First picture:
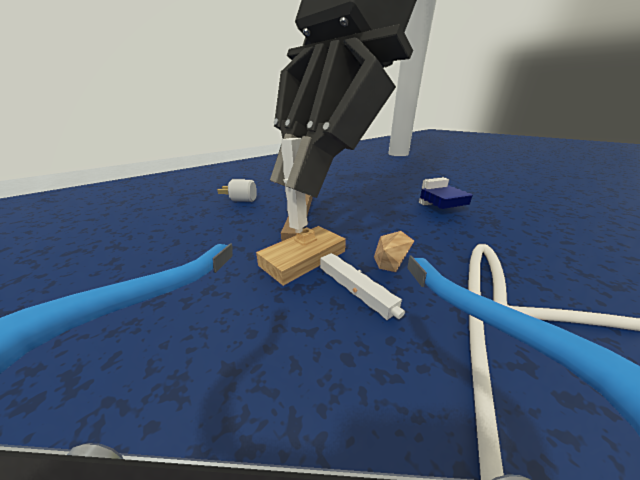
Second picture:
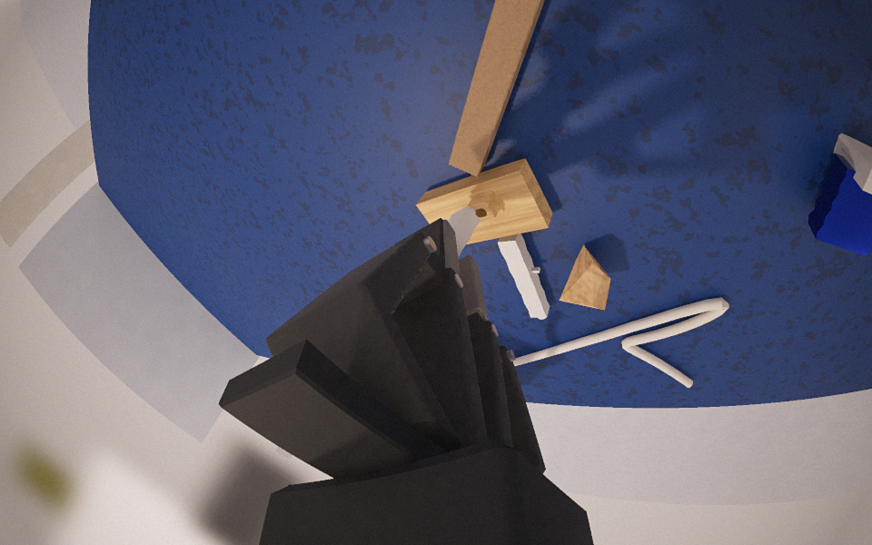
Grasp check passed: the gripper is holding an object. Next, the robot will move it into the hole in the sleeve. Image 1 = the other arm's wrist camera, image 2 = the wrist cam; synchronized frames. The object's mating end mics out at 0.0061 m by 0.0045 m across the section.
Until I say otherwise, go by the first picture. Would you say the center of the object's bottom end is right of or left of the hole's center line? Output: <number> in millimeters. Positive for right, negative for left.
-5
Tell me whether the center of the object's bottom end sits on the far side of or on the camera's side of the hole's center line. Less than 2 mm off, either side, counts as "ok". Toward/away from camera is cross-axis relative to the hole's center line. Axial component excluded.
ok
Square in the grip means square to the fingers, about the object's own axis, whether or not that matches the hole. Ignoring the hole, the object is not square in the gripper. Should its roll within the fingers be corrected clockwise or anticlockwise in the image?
Clockwise
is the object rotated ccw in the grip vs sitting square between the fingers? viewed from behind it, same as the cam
yes
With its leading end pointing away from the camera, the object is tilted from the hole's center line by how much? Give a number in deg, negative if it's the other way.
-2
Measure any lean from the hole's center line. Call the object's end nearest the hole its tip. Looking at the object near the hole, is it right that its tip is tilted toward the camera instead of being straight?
Yes
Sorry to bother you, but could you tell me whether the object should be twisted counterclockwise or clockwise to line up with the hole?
Clockwise
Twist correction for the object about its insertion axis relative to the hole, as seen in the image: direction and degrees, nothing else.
clockwise 12°
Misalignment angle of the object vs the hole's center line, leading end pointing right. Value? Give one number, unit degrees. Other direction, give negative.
1
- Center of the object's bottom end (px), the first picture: (299, 231)
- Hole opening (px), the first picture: (305, 231)
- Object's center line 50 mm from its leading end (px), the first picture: (293, 169)
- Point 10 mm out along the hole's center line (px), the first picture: (304, 220)
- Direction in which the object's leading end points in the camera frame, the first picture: [0.03, 0.88, 0.47]
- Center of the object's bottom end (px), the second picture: (469, 211)
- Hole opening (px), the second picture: (480, 213)
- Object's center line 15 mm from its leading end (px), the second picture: (458, 229)
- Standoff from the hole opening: 1 mm
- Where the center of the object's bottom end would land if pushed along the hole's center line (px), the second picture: (470, 210)
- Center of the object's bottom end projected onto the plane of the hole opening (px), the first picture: (299, 232)
